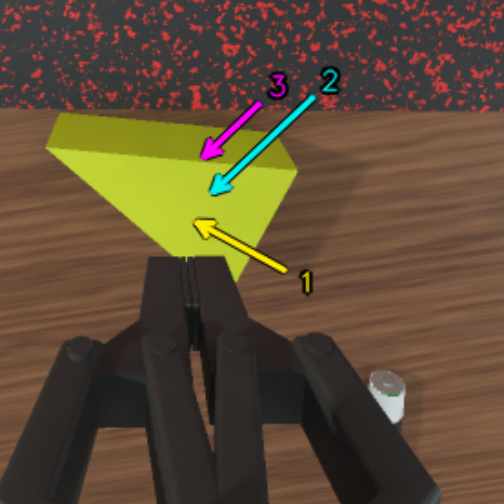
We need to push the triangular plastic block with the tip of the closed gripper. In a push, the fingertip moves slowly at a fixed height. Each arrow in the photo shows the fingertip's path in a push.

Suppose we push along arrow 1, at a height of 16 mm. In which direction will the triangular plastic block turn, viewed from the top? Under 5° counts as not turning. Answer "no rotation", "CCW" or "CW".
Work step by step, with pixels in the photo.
The push goes from (284, 269) to (197, 222).
In the photo, it goes mostly left.
The center of mass is at (187, 185). Projected to the push's height, it's at (186, 180).
The push's line passes below the center of mass.
Pushing left, below the center of mass, turns it clockwise.
Answer: CW
